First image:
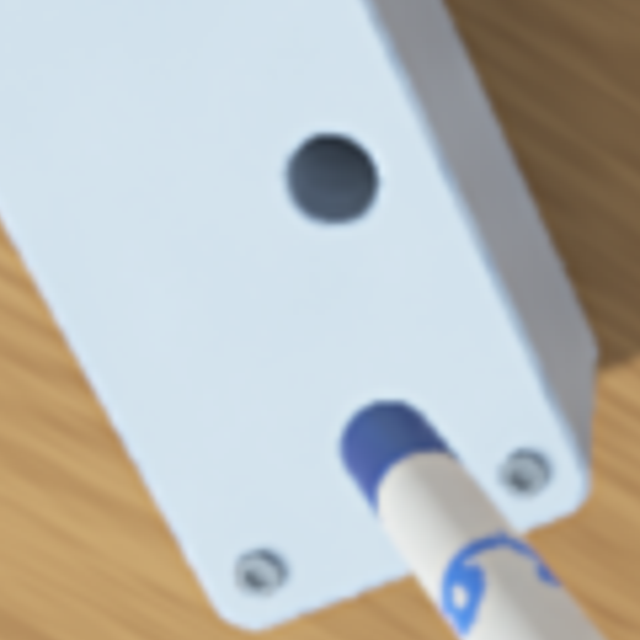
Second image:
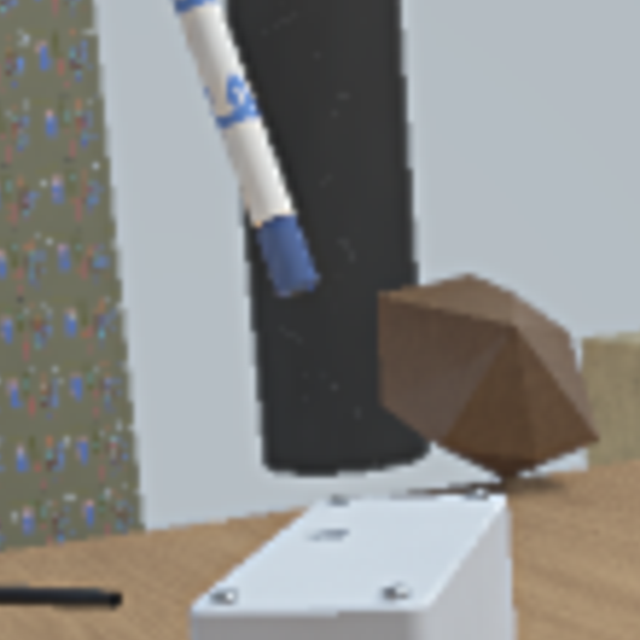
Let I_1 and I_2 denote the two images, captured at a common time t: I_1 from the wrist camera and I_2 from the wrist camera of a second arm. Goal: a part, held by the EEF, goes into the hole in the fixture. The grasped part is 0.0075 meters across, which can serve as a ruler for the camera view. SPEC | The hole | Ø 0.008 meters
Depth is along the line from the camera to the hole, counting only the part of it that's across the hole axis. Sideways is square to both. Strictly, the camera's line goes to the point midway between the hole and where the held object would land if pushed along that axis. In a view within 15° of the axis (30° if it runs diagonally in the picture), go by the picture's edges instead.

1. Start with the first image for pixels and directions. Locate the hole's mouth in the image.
[333, 180]
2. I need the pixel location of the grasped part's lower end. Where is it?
[385, 442]
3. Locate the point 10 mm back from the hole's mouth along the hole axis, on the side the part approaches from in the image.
[322, 214]
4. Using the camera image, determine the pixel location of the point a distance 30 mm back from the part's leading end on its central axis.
[488, 581]
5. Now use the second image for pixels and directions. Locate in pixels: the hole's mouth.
[324, 534]
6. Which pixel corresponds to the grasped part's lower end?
[299, 290]
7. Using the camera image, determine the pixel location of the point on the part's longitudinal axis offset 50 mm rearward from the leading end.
[204, 27]
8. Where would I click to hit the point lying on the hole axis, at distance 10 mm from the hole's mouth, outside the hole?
[320, 479]
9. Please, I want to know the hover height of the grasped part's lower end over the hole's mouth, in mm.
43 mm
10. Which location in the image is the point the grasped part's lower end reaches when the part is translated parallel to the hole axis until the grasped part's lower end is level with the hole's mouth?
[317, 524]
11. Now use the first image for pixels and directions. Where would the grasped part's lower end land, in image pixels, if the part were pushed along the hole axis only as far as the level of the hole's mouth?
[421, 269]
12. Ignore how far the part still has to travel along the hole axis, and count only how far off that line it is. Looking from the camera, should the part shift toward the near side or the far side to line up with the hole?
Near side
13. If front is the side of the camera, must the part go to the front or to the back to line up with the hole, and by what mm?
To the front, 5 mm.
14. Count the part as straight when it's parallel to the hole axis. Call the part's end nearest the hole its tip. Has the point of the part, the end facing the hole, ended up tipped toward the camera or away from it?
Away from it
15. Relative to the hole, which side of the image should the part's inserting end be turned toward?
Right
